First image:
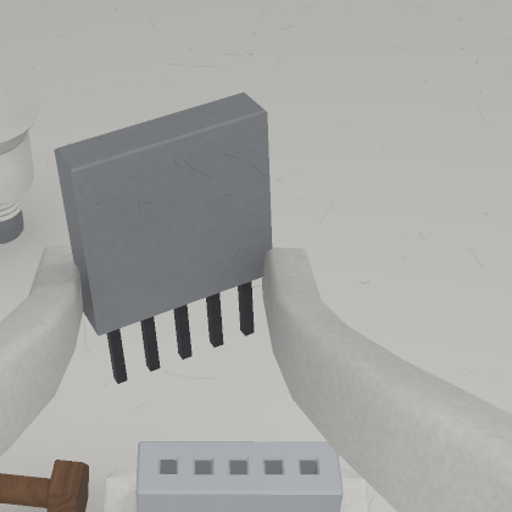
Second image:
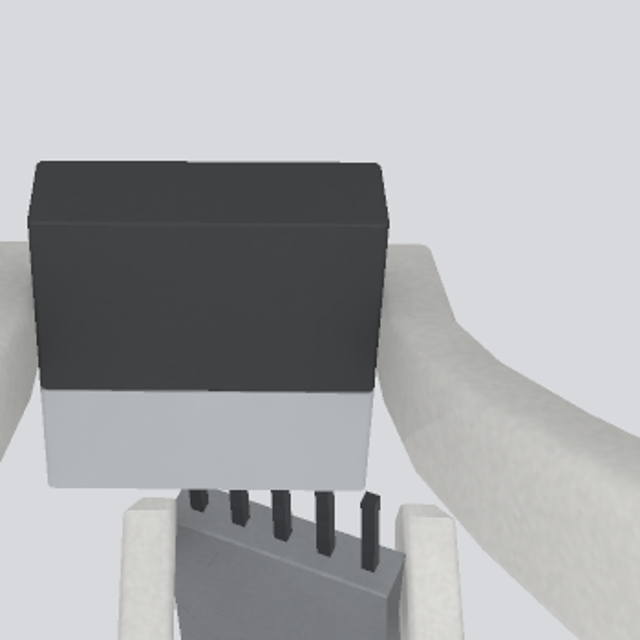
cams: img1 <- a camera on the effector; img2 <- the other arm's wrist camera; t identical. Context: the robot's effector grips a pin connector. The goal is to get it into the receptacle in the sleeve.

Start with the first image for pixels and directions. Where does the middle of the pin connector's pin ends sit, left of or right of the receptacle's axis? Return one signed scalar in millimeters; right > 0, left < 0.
-8.0

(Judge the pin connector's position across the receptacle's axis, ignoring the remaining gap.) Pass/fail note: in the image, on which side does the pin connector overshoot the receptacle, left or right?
Left

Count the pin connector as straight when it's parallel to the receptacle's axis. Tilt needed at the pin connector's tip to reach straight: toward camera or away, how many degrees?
Away, 5.8°

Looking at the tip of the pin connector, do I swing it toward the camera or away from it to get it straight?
Away

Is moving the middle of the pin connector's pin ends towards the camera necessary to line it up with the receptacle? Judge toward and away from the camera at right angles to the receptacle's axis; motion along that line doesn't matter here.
yes

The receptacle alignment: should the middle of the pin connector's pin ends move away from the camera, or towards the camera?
towards

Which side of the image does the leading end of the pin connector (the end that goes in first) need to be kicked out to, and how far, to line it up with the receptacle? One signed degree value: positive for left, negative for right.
4.4°

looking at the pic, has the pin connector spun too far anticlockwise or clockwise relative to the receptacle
anticlockwise

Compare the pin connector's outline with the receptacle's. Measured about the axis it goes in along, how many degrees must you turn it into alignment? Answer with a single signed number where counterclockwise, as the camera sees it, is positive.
-25.3 degrees

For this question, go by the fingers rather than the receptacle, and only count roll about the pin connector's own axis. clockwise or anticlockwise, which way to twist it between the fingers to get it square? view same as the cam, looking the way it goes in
clockwise
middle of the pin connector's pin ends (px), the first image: (185, 354)
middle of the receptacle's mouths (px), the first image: (238, 465)
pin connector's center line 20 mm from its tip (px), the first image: (173, 244)
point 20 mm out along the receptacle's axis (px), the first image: (242, 375)
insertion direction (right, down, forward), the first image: [0.02, 0.75, 0.66]
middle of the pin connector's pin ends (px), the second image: (279, 468)
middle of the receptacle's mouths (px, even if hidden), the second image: (206, 456)
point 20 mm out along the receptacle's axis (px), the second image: (205, 596)
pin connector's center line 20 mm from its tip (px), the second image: (285, 579)
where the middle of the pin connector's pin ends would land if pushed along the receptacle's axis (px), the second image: (283, 382)
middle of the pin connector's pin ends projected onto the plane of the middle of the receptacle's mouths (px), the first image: (185, 408)

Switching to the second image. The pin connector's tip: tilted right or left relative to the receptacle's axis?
left

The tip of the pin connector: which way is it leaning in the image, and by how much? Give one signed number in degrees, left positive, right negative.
3.9°

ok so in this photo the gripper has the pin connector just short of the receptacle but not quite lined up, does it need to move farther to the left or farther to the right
farther to the left

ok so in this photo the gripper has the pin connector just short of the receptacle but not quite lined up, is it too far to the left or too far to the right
too far to the right
